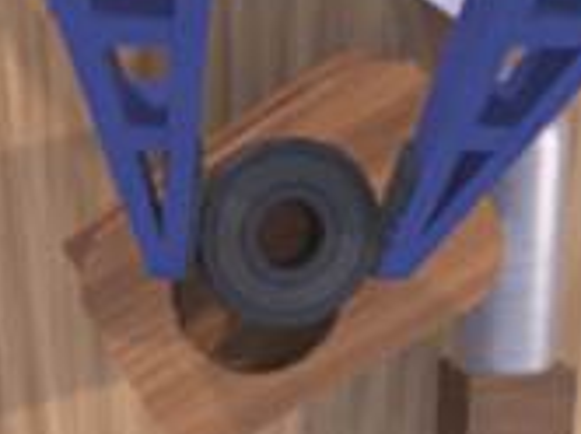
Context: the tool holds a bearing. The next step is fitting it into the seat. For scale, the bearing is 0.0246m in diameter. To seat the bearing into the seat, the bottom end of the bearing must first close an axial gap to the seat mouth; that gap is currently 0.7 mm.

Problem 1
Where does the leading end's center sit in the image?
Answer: x=275, y=229
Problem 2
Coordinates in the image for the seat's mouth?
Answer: x=258, y=291
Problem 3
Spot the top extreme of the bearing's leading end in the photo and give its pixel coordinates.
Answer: x=280, y=138
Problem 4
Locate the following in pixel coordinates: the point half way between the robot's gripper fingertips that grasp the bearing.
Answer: x=278, y=263
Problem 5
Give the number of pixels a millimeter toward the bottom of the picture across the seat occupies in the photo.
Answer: 6.8
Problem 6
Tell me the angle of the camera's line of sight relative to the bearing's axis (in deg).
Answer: 11°
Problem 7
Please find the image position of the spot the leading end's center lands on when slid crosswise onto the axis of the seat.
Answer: x=258, y=292
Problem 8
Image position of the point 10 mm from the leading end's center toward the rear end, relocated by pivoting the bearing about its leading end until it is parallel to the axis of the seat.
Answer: x=285, y=235
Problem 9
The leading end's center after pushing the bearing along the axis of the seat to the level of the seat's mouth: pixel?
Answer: x=274, y=229
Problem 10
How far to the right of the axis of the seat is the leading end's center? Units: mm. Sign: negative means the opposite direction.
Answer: 2.0
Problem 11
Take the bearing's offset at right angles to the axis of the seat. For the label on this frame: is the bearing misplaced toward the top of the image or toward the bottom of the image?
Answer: Top
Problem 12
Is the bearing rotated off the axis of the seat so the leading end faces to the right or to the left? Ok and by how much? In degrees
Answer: Left, 3°
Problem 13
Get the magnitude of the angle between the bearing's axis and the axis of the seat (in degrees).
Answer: 3°
